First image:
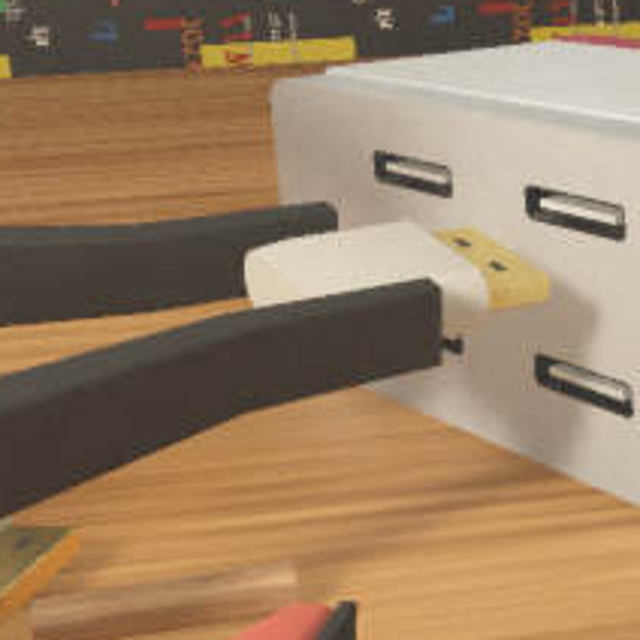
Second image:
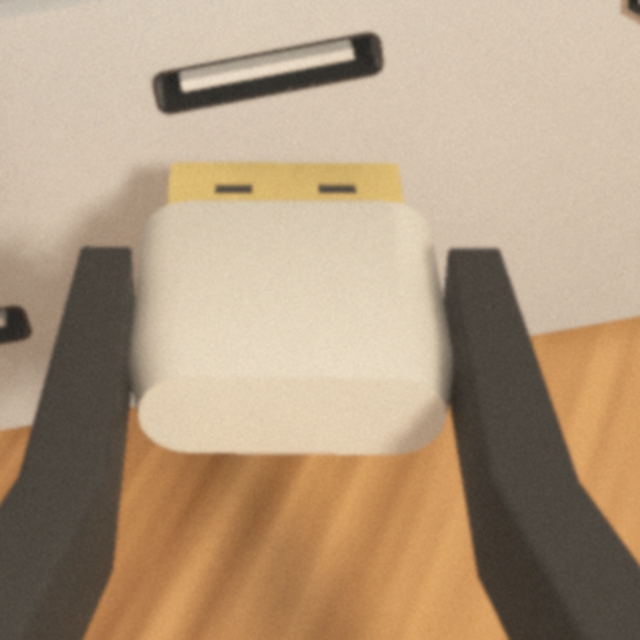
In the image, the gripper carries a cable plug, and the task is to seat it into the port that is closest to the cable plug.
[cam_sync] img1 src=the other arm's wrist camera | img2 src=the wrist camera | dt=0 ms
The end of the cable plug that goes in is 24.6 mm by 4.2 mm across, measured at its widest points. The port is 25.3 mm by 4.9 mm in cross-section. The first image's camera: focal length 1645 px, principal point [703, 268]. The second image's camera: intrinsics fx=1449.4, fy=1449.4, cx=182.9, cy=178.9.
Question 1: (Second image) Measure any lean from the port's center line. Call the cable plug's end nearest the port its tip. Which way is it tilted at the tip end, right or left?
right

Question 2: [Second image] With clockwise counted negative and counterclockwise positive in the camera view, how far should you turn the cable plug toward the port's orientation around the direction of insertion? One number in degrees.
+9°

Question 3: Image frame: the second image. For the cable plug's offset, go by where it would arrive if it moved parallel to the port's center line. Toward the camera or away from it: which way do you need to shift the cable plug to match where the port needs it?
Toward

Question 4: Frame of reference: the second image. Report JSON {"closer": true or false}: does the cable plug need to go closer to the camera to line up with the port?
{"closer": true}
